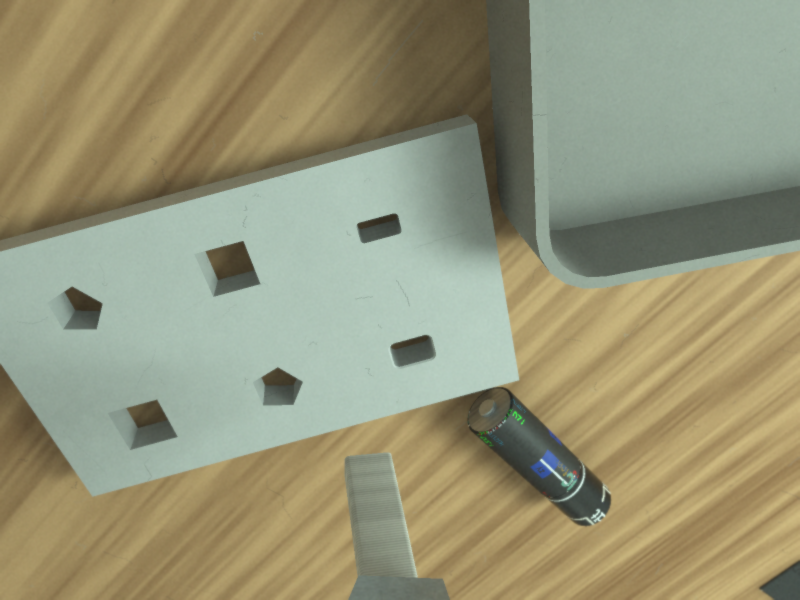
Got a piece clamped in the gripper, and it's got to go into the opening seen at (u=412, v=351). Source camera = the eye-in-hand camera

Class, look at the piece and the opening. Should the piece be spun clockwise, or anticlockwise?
anticlockwise

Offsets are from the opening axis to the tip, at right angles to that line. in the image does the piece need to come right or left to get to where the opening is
right

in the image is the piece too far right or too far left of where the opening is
too far left

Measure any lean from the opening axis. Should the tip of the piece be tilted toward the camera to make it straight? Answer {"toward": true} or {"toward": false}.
{"toward": false}
